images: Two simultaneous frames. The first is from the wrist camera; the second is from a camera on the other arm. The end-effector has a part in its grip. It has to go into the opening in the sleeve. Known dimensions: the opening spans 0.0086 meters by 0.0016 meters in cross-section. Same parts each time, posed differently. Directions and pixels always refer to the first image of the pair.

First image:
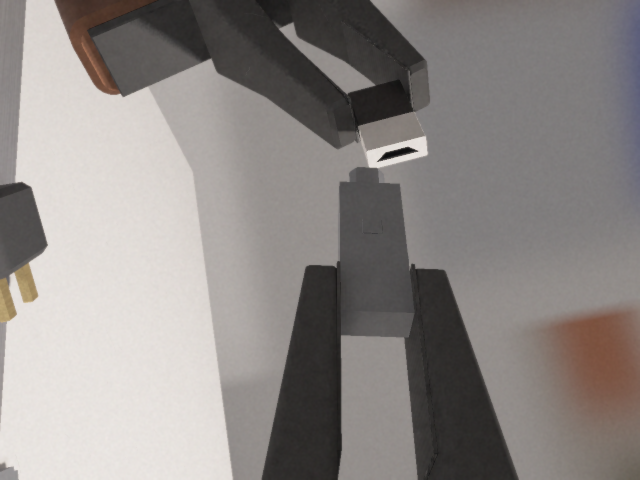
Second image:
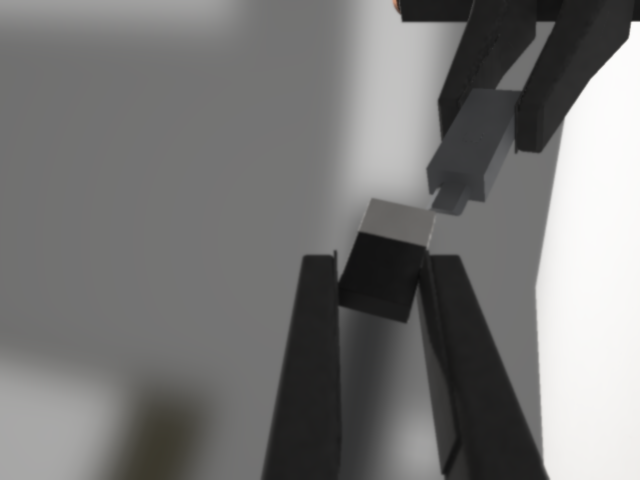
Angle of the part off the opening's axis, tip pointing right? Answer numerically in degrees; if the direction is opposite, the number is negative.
9
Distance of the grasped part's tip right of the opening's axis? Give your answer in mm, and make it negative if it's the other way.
-7.5
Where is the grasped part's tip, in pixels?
(366, 169)
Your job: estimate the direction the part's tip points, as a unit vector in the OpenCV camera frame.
[0.02, -0.72, 0.69]
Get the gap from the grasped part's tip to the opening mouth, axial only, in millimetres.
3.0

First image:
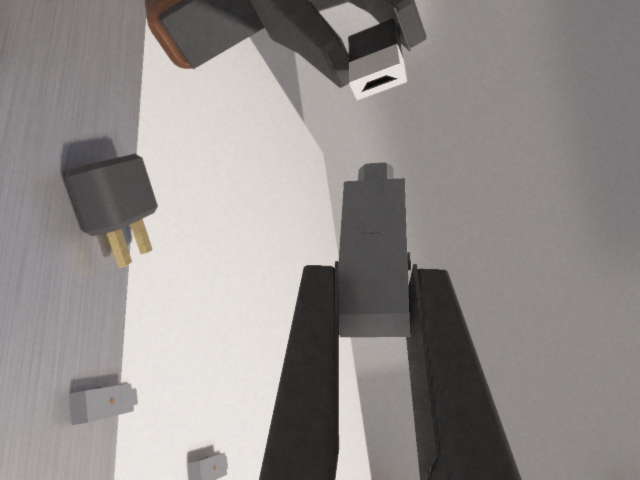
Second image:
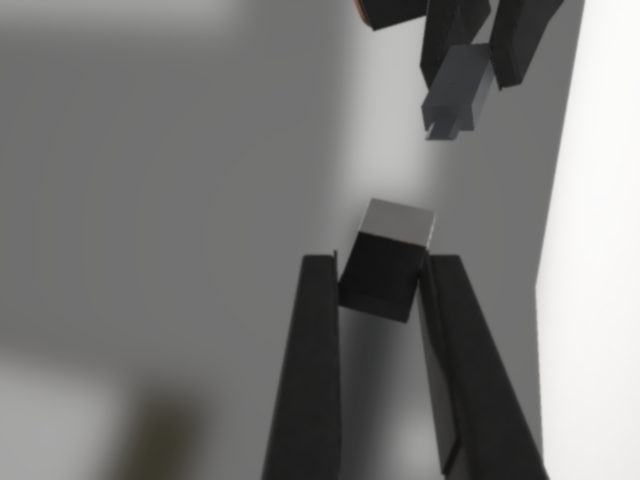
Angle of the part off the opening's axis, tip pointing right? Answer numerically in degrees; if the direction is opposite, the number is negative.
3
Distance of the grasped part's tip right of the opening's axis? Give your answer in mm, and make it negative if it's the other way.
-2.1
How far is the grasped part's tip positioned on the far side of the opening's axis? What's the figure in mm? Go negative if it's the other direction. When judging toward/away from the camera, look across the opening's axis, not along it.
2.3
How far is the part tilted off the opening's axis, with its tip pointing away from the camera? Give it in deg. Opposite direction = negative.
-2
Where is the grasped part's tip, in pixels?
(375, 164)
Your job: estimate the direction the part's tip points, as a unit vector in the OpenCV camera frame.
[0.07, -0.75, 0.66]
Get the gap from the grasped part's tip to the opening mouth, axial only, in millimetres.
29.2

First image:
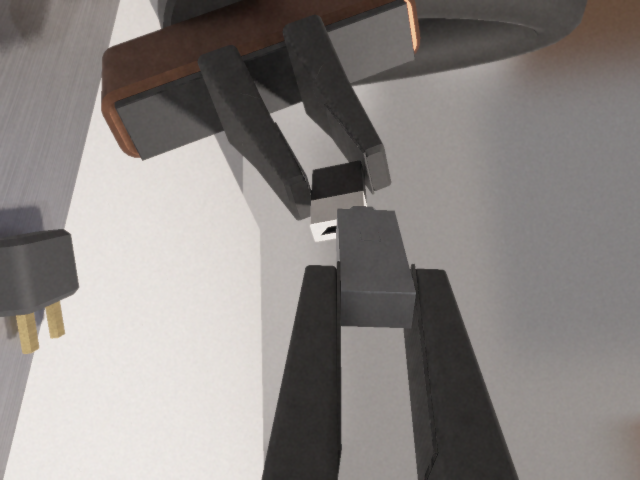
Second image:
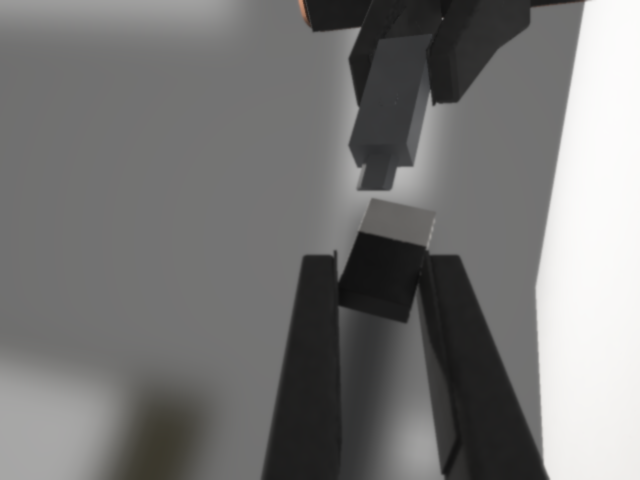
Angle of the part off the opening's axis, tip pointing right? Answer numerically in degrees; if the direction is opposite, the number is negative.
-1
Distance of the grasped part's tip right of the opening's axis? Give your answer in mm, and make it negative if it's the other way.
5.6
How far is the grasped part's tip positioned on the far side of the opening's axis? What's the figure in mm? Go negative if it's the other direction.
-5.8
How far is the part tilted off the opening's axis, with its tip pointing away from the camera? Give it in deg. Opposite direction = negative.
12
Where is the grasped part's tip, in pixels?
(362, 208)
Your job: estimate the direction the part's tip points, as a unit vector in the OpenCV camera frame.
[0.01, -0.46, 0.89]
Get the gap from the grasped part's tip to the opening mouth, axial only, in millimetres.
0.3

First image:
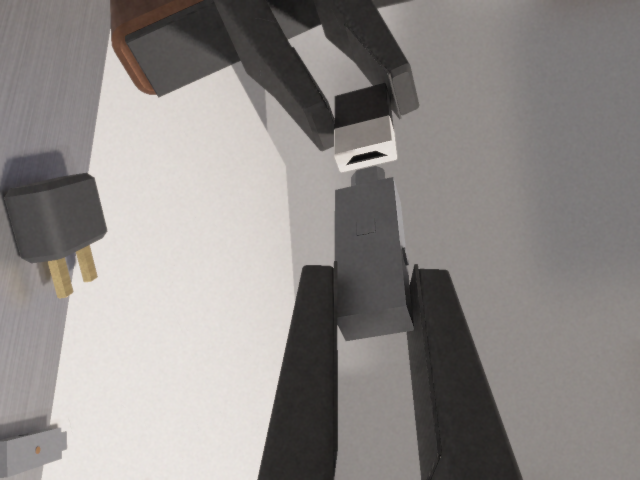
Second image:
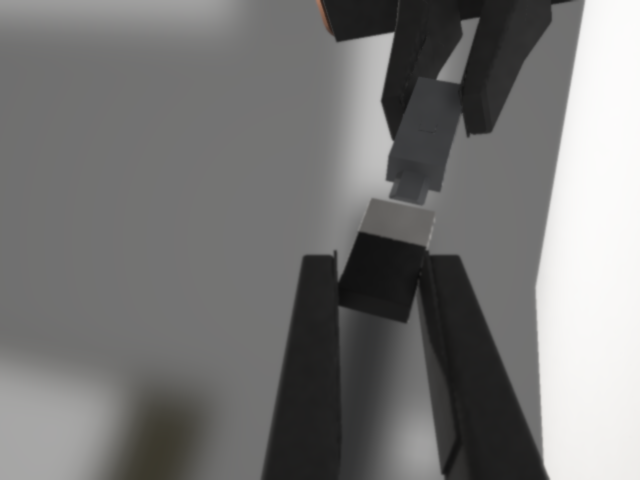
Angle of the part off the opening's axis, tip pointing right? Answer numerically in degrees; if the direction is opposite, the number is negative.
0
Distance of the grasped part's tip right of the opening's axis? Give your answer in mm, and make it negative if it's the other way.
0.1
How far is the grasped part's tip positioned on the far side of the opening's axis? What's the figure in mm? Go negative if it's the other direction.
0.1
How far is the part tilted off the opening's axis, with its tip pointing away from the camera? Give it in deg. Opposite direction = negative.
0
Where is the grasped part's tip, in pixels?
(366, 169)
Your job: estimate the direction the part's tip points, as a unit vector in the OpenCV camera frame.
[0.02, -0.72, 0.69]
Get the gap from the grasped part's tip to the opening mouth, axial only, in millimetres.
4.4

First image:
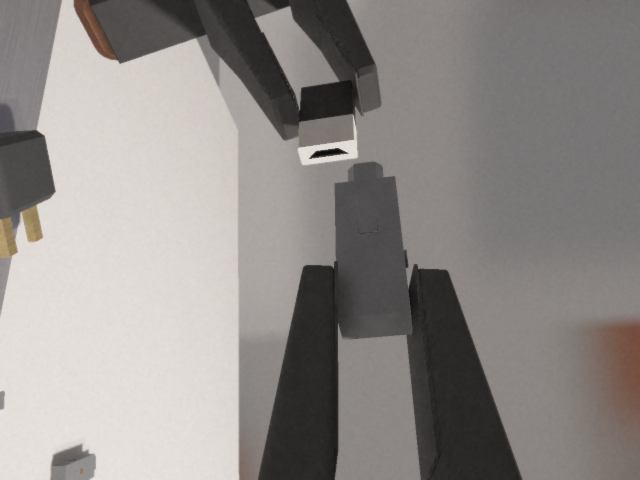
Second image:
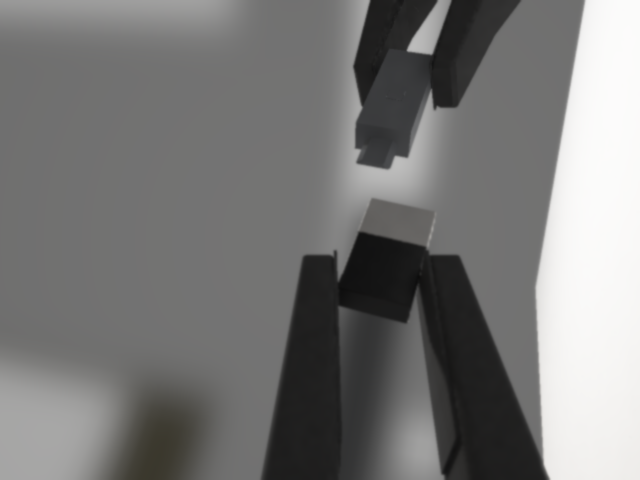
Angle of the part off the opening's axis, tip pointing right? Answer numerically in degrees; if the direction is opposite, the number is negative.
0
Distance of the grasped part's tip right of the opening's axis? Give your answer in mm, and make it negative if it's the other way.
8.2
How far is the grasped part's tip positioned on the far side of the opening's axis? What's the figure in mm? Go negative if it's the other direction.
-4.4
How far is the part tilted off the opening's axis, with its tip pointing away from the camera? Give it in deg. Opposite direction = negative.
0
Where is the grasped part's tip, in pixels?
(364, 164)
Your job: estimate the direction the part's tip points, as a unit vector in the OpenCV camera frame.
[0.01, -0.75, 0.66]
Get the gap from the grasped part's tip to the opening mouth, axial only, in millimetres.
9.3
